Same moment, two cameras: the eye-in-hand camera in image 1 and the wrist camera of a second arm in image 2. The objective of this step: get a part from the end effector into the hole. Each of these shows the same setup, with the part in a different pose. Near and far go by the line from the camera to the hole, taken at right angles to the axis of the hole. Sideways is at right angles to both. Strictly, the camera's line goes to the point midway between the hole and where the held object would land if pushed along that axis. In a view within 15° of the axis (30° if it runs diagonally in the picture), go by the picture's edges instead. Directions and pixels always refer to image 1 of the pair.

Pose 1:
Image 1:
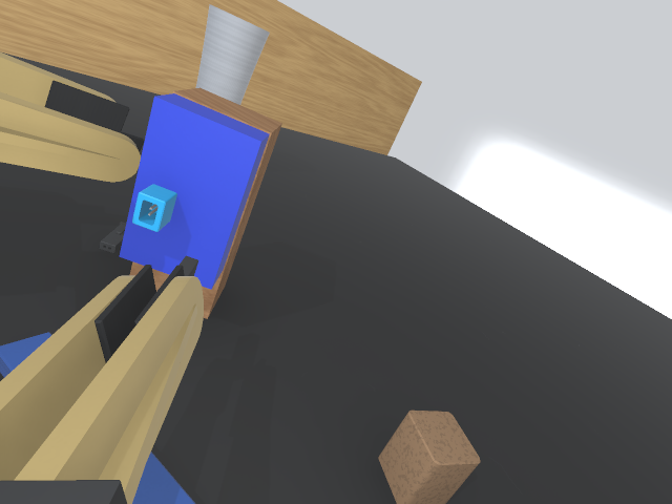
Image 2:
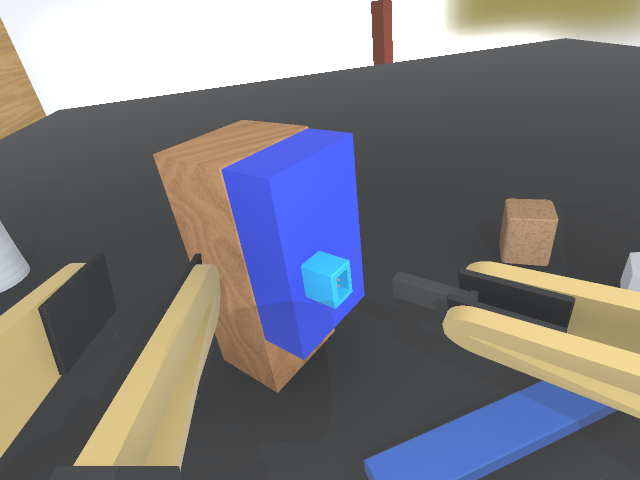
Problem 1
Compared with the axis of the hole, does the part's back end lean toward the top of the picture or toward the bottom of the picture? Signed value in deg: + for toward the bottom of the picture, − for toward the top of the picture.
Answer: 1

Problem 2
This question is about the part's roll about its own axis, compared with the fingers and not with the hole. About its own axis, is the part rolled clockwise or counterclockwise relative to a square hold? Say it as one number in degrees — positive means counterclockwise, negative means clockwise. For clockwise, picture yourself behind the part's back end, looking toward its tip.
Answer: -22

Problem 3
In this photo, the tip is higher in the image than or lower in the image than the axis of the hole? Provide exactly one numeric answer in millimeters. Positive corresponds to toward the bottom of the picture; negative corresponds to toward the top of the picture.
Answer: 23.5

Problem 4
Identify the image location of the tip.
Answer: (189, 266)

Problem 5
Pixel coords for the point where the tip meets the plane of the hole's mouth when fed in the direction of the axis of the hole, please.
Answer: (195, 258)

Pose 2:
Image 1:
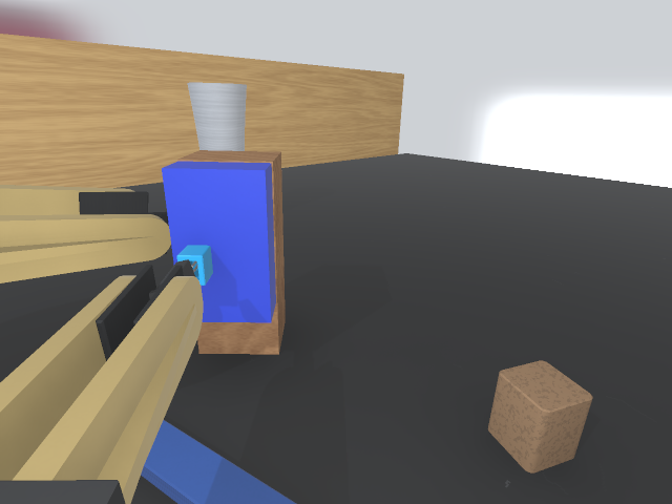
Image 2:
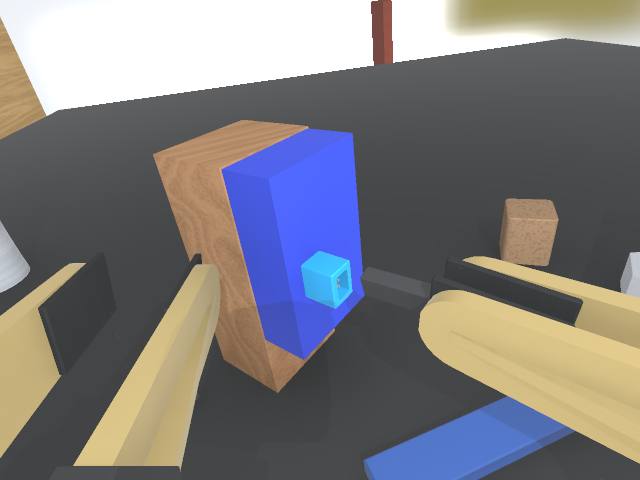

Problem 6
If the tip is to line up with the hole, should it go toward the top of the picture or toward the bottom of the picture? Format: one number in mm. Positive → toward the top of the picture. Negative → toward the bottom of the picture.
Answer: -3.8

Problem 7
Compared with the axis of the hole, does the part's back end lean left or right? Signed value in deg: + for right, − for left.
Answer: 3

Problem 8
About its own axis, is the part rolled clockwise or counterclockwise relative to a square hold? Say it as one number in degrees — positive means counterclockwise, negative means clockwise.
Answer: 13

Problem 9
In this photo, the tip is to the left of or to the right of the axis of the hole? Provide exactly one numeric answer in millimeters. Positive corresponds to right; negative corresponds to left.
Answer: 1.1

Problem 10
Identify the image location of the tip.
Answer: (186, 270)

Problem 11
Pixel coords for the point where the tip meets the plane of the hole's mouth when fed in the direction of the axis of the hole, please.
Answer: (192, 262)

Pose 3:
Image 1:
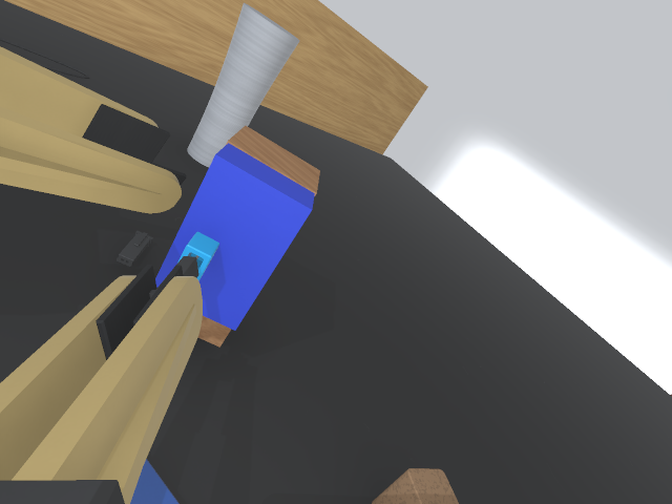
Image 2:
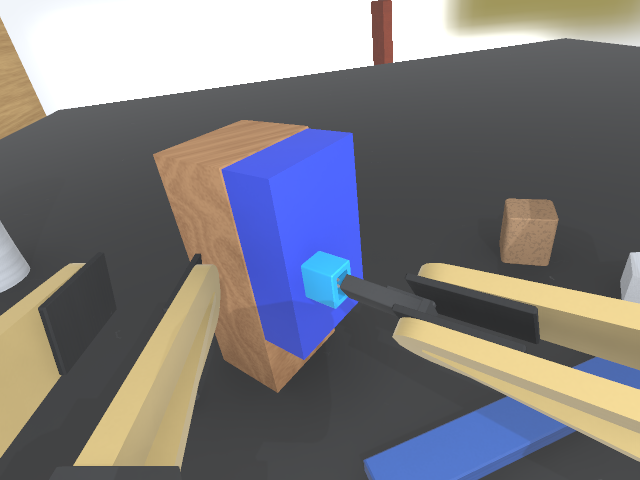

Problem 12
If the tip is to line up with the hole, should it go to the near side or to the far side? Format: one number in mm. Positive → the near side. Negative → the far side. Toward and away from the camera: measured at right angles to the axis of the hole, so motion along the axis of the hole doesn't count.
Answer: -0.3

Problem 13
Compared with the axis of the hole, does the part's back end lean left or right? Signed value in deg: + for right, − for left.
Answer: -2

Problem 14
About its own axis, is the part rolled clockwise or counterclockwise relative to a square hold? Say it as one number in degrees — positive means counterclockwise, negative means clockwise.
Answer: 0

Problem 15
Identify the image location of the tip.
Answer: (191, 265)

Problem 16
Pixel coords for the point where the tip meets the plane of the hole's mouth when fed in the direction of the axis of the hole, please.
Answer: (192, 263)

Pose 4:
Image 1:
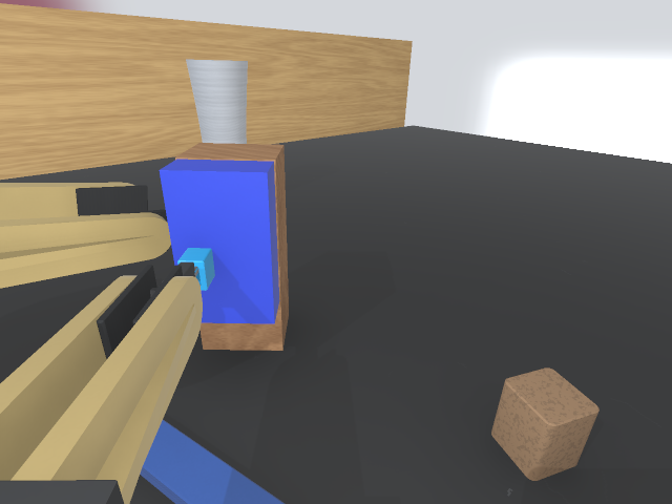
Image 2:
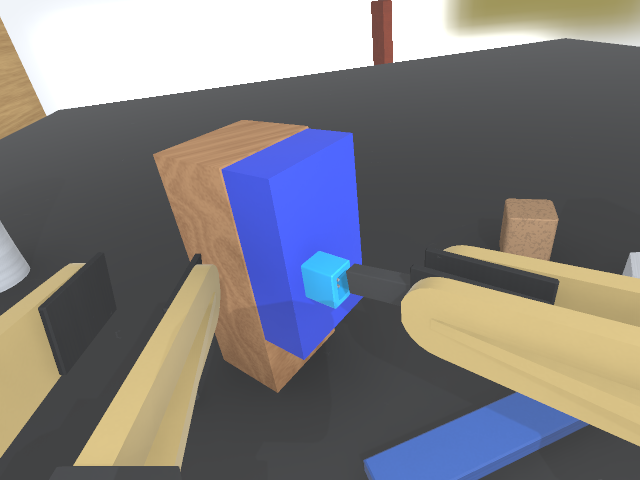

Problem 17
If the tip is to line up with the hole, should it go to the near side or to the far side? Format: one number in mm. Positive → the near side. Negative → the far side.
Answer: -3.2

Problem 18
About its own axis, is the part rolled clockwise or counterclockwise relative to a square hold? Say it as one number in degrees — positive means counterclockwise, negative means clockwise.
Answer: -2

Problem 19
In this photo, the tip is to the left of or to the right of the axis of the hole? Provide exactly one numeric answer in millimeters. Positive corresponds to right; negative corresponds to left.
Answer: -2.2

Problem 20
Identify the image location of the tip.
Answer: (188, 271)

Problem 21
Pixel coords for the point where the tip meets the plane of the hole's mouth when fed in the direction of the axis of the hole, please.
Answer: (191, 267)

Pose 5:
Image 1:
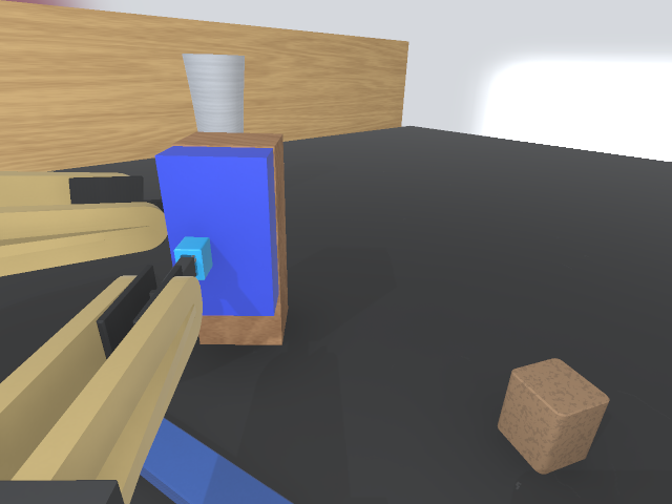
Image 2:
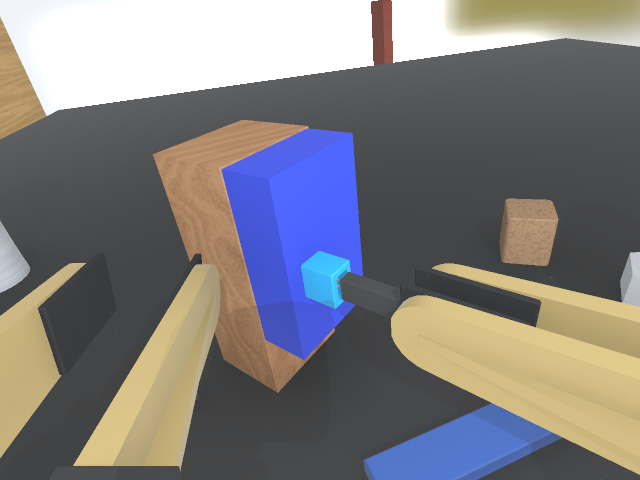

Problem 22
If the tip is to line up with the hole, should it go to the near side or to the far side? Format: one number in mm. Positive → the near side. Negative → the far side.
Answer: 0.0

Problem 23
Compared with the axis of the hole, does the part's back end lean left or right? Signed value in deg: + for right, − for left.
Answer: 0

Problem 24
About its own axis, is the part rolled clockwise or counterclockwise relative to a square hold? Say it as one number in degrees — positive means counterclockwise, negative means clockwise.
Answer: 0

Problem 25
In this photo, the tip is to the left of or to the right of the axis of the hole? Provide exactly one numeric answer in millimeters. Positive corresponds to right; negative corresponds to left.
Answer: 0.0

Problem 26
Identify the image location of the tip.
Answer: (188, 266)

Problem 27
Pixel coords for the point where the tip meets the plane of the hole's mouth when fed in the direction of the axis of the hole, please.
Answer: (189, 265)
